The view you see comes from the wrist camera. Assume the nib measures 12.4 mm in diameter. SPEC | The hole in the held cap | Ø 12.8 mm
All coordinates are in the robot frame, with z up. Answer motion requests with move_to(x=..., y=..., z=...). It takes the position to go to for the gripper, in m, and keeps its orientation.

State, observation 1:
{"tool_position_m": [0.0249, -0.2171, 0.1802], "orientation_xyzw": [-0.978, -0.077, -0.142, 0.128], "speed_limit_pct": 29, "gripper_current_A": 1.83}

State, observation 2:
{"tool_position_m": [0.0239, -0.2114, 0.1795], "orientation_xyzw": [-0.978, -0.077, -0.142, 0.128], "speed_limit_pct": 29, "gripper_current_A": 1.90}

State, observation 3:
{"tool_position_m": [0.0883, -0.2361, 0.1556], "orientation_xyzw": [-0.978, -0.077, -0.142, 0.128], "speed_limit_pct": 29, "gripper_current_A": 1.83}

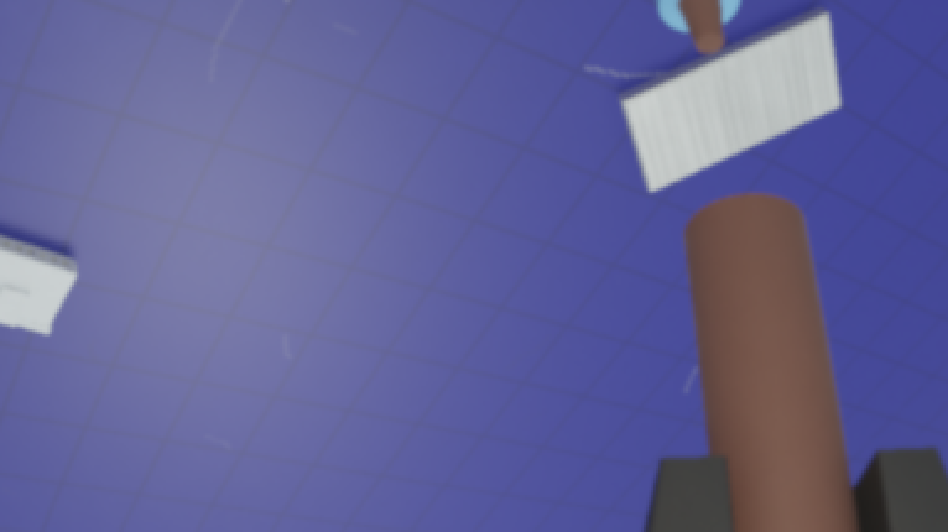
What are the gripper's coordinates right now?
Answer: [0.0883, -0.2361, 0.1556]
